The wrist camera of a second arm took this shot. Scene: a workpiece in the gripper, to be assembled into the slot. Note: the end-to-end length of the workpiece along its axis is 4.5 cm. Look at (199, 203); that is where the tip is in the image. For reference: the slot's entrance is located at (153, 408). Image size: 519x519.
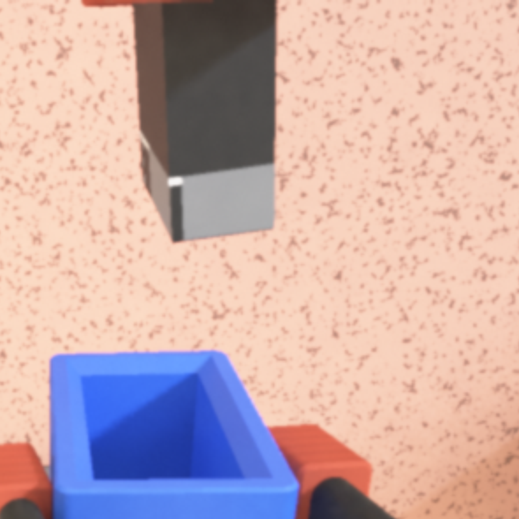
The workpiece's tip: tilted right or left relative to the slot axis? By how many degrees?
right, 6°

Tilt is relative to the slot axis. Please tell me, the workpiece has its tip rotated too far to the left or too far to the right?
Too far to the right.

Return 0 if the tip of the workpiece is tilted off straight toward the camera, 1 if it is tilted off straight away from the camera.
1

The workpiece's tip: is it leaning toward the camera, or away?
away

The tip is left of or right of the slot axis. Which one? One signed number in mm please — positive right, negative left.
4
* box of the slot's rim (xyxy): [80, 359, 250, 472]
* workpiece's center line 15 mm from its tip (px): (196, 56)
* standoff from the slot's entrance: 25 mm
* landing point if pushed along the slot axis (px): (185, 412)
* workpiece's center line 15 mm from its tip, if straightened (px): (210, 54)
